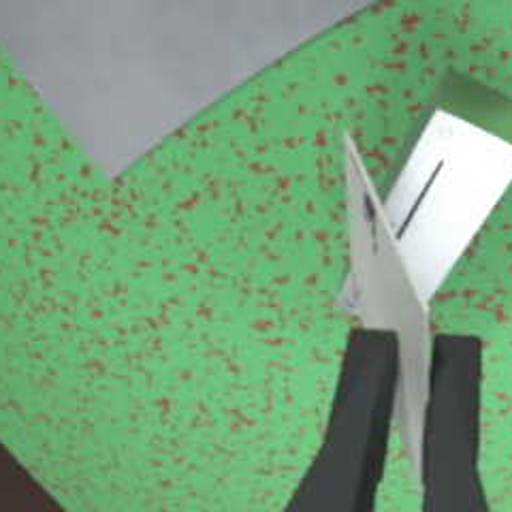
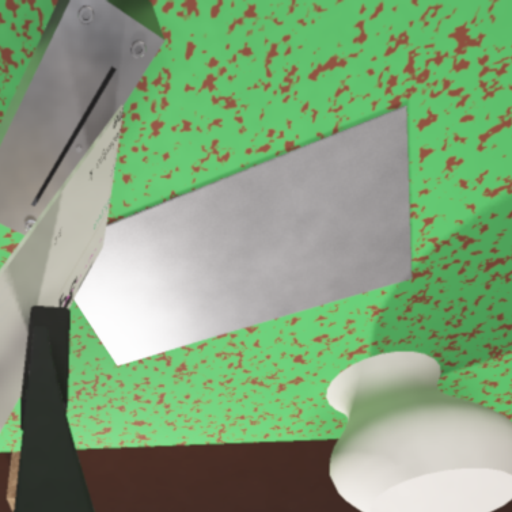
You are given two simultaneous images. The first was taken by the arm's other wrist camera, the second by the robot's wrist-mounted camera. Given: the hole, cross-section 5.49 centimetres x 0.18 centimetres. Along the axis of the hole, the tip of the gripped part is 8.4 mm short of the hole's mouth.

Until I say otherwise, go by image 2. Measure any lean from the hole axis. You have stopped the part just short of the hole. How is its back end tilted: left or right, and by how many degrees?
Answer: Left, 20°

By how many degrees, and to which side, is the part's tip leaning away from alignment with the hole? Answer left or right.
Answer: 20 degrees, right

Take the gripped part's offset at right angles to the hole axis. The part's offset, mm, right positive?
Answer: 13.9 mm

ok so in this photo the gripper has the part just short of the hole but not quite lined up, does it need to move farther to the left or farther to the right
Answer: farther to the left

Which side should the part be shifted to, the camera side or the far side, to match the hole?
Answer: The camera side, 10.6 mm.

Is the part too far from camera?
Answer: Yes

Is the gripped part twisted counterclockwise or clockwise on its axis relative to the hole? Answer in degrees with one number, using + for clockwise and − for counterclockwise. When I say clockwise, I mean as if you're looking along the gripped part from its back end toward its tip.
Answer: -25

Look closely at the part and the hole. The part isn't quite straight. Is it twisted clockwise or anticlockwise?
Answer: anticlockwise

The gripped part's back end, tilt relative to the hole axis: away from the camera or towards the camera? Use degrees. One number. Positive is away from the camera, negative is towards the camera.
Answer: 2

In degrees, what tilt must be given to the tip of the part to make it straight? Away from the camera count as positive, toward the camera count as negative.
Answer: +2°

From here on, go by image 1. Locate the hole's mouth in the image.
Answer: (403, 228)

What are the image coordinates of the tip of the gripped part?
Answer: (349, 216)

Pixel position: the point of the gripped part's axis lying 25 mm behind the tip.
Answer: (364, 259)

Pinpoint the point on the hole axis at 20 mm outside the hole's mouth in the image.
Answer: (395, 266)

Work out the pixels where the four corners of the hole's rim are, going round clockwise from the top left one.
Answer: (439, 160), (444, 162), (372, 288), (367, 286)

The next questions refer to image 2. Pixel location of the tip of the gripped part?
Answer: (111, 184)

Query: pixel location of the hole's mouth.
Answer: (69, 143)

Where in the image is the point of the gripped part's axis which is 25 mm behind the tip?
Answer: (85, 226)

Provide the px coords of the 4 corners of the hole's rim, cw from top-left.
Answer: (110, 67), (115, 71), (35, 205), (31, 203)

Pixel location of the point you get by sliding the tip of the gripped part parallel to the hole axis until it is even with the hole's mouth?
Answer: (110, 172)

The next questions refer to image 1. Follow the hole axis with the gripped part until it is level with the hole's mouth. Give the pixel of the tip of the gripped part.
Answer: (354, 202)
